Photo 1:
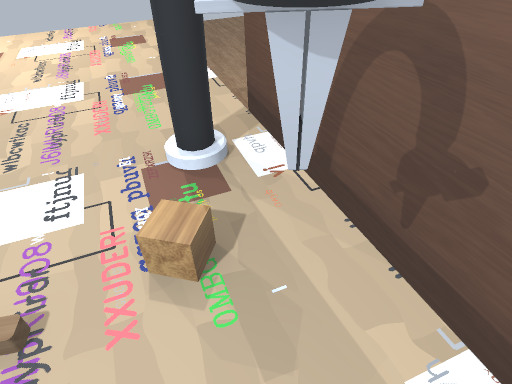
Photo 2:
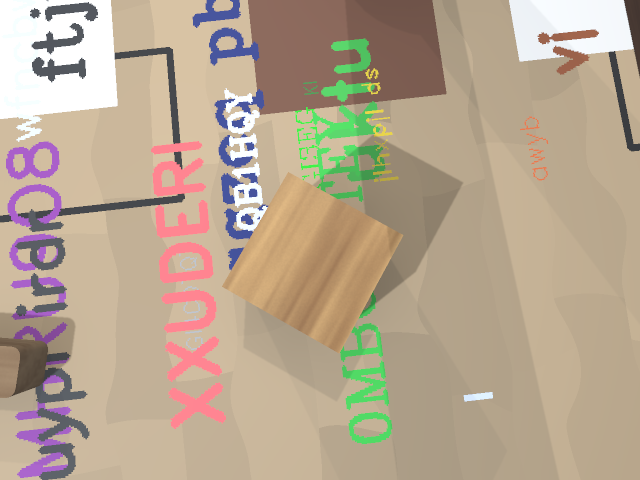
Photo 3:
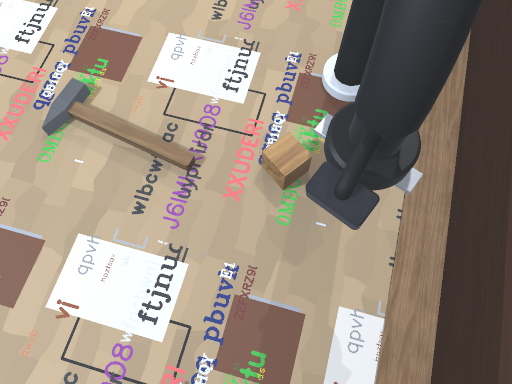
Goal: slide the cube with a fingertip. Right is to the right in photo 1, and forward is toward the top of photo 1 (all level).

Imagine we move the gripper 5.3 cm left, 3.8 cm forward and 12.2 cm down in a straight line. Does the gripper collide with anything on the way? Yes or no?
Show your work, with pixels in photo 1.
Path of the gripper's tip: (296, 166) to (234, 246)
Height above the table: 13.2 cm to 1.0 cm
Nothing is in the way.
Answer: No
